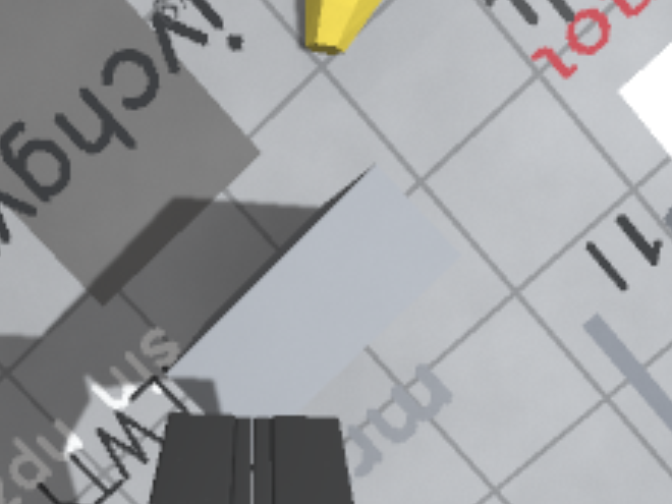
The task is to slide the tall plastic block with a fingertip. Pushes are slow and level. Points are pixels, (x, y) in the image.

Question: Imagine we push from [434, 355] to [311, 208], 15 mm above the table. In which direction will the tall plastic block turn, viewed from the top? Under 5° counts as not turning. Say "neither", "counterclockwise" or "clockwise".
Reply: counterclockwise
